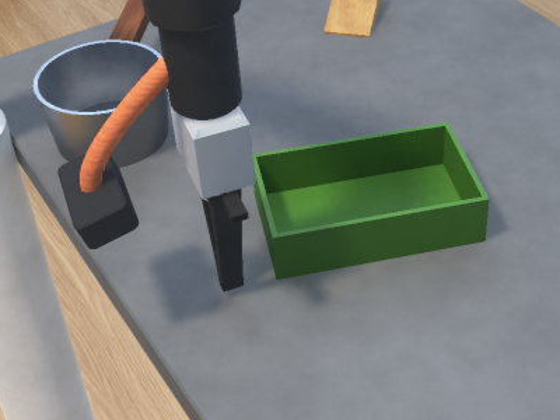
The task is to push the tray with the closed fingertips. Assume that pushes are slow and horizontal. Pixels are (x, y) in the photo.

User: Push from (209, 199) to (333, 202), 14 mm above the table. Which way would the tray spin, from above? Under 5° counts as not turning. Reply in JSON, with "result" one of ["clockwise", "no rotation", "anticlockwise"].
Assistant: {"result": "no rotation"}
